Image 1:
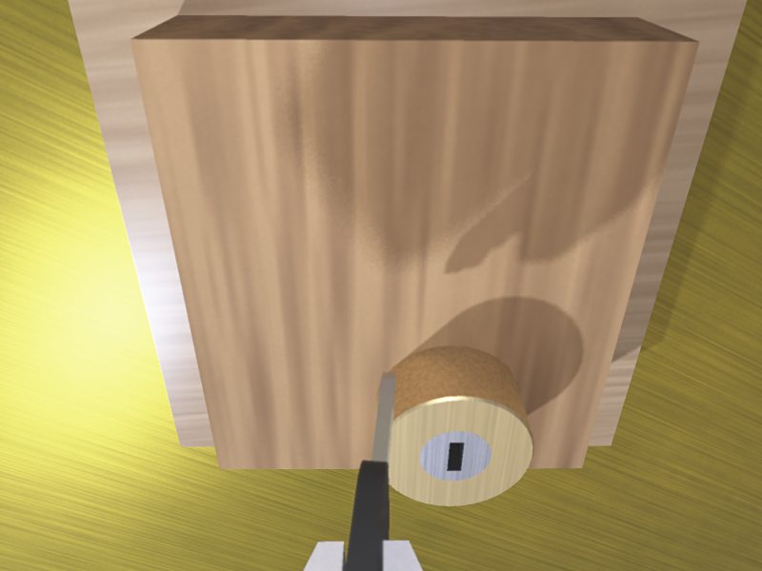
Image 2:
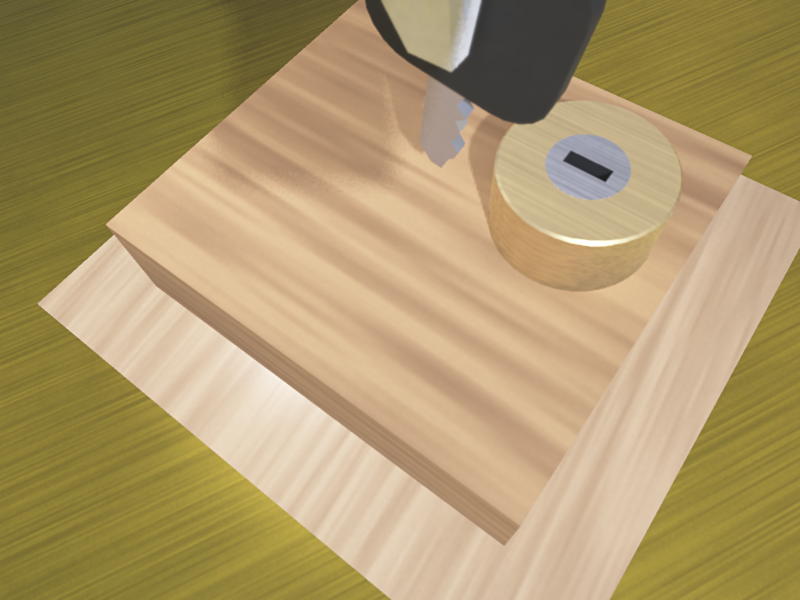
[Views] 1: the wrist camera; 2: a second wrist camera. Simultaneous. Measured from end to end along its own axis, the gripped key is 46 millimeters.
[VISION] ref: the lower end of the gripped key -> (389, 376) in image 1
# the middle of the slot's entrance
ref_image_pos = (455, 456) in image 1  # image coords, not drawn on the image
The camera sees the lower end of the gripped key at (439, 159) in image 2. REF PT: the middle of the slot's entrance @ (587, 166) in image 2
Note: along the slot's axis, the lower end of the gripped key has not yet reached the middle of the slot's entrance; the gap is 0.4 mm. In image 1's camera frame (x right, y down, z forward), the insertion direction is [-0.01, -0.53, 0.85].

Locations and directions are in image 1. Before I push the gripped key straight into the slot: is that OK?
Not yet. Tilt the gripped key's rear end 7° to the right and 10° nearer to the camera, pivoting on its leading end. Move the gripped key 10 mm to the right and 20 mm further from the camera. Then guide it straight in.
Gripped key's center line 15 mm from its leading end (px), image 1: (381, 460)
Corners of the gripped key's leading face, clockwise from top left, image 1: (383, 372), (396, 373), (396, 381), (383, 380)
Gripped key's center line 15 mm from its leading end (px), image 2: (450, 101)
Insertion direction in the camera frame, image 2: [0.05, 0.47, 0.88]
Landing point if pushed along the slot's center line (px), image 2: (439, 161)
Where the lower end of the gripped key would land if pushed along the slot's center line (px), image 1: (389, 374)
